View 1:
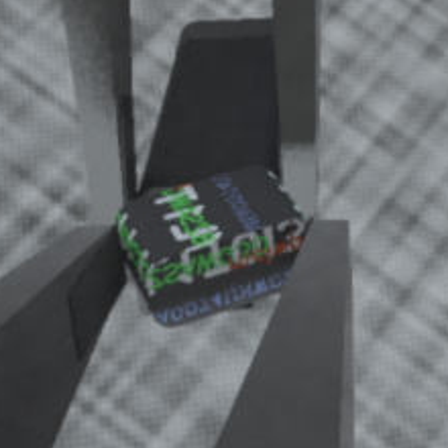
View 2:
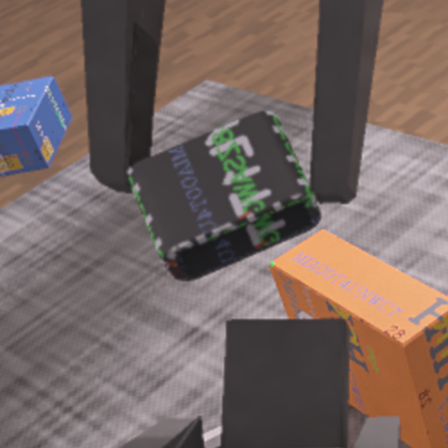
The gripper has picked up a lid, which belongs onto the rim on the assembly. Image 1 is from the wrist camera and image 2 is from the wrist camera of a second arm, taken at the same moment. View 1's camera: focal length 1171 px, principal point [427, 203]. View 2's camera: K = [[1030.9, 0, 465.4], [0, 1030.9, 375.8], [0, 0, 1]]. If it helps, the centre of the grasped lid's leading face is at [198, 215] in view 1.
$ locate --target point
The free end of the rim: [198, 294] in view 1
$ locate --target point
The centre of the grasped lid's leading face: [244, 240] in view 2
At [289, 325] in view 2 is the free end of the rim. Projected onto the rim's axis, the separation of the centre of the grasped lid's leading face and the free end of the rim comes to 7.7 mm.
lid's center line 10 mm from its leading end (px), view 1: [222, 252]
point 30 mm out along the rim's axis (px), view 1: [177, 422]
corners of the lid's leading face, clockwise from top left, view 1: [111, 204], [271, 159], [277, 224], [124, 271]
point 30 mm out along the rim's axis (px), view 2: [294, 157]
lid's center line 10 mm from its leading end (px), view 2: [220, 185]
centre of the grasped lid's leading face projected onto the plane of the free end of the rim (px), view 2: [242, 289]
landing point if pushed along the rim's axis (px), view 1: [203, 188]

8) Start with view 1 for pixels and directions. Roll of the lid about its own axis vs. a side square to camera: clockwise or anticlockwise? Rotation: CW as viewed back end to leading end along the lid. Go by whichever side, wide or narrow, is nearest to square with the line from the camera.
clockwise

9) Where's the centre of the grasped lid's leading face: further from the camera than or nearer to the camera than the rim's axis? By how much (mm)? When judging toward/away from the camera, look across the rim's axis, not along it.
20.2 mm nearer

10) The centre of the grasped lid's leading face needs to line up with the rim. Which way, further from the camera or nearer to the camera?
further

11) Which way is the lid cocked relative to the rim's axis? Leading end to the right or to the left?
left

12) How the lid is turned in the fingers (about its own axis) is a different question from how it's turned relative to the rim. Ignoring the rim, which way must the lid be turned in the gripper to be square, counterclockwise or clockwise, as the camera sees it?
It must be turned counterclockwise in the gripper.

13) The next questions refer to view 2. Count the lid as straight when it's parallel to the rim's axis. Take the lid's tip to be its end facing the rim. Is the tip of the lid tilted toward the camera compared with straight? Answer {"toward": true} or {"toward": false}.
{"toward": true}

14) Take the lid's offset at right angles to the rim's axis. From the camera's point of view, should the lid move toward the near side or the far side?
Toward the far side.

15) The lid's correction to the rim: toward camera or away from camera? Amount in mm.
Away from camera, 18.9 mm.
